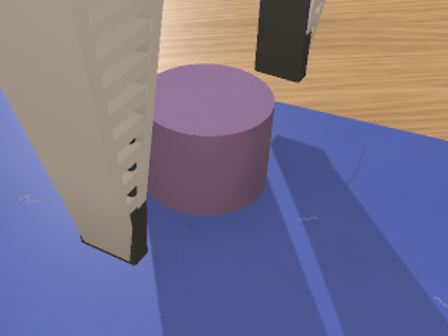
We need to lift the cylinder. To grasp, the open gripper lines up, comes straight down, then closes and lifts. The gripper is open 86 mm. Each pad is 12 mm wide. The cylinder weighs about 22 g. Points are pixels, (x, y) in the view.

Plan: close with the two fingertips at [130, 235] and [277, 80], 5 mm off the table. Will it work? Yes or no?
Yes
